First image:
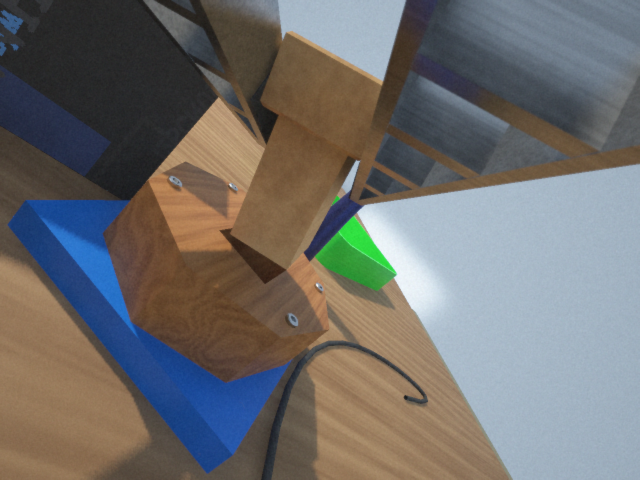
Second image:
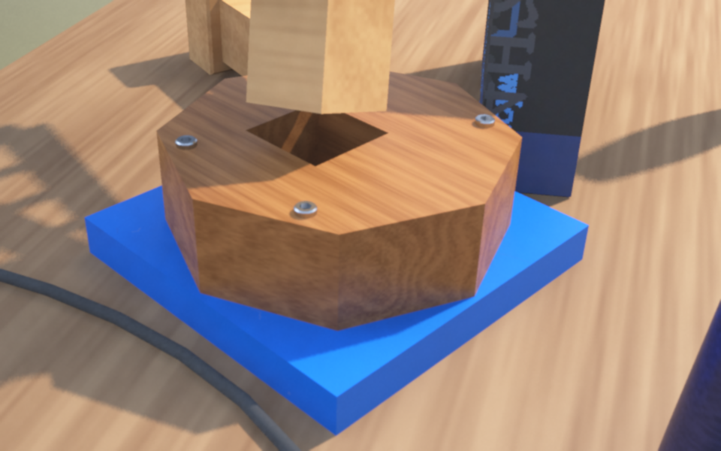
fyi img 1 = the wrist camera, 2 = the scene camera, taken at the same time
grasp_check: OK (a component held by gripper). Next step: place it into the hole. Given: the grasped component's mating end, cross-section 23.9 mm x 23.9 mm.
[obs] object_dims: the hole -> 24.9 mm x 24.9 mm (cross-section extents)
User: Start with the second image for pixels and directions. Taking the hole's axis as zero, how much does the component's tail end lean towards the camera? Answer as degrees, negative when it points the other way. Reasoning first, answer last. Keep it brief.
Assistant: If it were straight, the component would be seen about 65° from end-on
It's seen about 85° from end-on
Its tail end leans 85 - 65 = 20° away from the camera, so its tip points towards the camera
Answer: -20
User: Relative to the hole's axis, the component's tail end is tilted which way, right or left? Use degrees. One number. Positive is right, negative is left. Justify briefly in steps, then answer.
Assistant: Tip at [316, 106]
20 mm back along its center line: [322, 21]
If it were straight, that would be at [317, 26]
The difference has a component of 5.1 px right
At about 4.31 px/mm, that's 5.1 / 4.31 = 1.2 mm
Its tail end leans asin(1.2 / 20) = 3° that way, so its tip points left
Answer: +3
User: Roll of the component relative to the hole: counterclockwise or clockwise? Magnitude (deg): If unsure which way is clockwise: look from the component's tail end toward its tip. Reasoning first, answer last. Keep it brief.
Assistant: Across its tip, its midline runs from [280, 101] to [355, 112]
Matched to the hole, that would run from [283, 101] to [352, 112]
So it's rolled about 4° counterclockwise
Answer: counterclockwise, 4°
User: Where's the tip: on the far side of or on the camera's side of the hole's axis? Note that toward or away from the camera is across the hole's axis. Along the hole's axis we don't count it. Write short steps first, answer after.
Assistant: The second image: tip at [316, 106], hole at [317, 131]
The first image: tip at [272, 241], hole at [256, 251]
Let g be the gap along the axis, d the offset away from the second image's camera, and s the offset to the right in the second image
s ≈ -0.1 mm
In the second image it looks 6.0 mm out along the axis: 0.89 g + 0.45 d = 6.0
In the first image it looks 1.2 mm across the axis (down is positive): -0.8 d - 0.6 s = 1.2
Solving: g = 7.5 mm, d = -1.4 mm
Answer: camera's side
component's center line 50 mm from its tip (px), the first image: [332, 116]
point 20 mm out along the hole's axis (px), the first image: [292, 217]
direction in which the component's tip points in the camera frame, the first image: [-0.45, 0.79, 0.41]
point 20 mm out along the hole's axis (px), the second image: [317, 55]
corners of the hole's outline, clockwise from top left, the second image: [245, 130], [319, 100], [388, 132], [315, 166]
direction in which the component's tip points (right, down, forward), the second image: [-0.07, 0.97, 0.21]
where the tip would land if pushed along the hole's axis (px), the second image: [316, 134]
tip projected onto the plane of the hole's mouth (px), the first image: [259, 253]
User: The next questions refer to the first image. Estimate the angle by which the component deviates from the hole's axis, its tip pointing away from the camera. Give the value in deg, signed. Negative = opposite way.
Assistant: +10
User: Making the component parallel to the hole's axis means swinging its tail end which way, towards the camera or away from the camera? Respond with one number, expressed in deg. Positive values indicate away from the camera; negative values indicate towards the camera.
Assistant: +10
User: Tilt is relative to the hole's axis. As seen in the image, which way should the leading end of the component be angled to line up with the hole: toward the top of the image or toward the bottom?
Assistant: top
